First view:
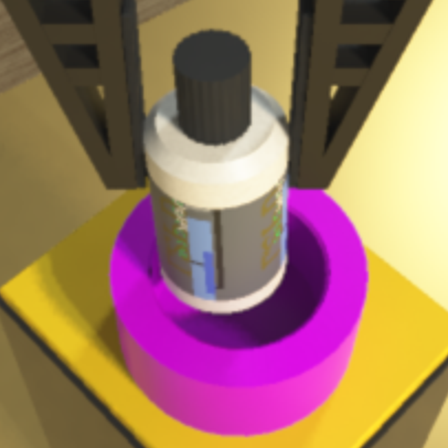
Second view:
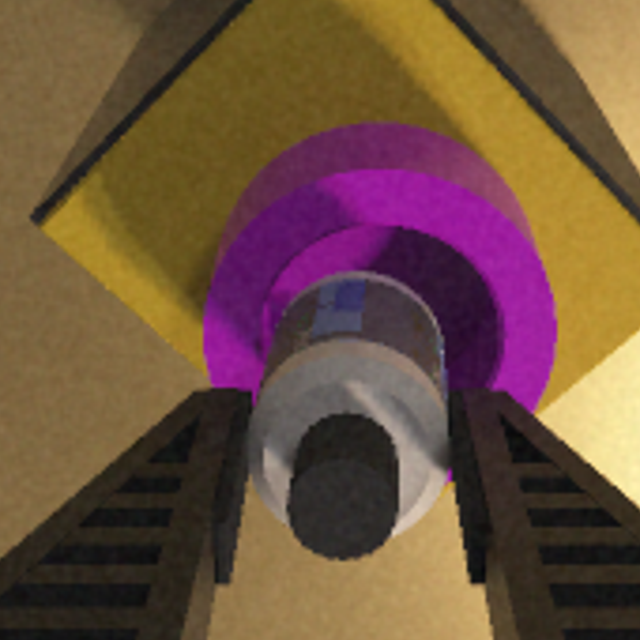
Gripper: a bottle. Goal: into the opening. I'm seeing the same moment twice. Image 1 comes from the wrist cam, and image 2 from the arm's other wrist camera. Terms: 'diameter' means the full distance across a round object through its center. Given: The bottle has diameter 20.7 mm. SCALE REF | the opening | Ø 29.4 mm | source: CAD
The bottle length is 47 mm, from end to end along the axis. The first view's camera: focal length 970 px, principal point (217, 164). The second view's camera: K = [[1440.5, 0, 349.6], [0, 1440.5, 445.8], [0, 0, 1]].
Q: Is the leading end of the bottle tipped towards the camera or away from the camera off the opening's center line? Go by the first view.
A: towards
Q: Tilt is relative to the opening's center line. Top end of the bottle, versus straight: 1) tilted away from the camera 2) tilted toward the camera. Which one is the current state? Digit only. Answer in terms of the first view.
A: 1
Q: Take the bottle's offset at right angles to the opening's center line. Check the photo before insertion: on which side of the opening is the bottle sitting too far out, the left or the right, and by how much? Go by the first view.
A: The left, 2.7 mm
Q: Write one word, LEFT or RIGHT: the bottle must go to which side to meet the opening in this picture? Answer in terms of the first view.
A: RIGHT
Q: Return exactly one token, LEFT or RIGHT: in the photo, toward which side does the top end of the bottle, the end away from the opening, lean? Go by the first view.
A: LEFT
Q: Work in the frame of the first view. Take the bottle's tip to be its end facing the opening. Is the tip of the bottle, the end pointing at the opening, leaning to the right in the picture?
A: Yes
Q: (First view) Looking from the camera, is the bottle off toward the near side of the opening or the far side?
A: Near side
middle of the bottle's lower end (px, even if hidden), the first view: (223, 266)
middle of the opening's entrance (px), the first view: (238, 266)
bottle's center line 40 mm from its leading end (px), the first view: (213, 94)
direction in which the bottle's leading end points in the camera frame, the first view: [0.04, 0.66, 0.75]
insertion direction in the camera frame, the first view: [0.00, 0.59, 0.81]
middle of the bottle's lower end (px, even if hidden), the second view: (358, 349)
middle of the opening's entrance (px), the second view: (379, 341)
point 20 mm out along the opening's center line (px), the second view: (383, 413)
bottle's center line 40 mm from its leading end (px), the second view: (345, 479)
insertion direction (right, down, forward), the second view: [0.00, -0.46, 0.89]
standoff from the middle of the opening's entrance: 1.0 mm
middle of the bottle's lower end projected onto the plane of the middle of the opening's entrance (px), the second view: (358, 346)
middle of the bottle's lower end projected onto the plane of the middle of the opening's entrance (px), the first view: (223, 269)
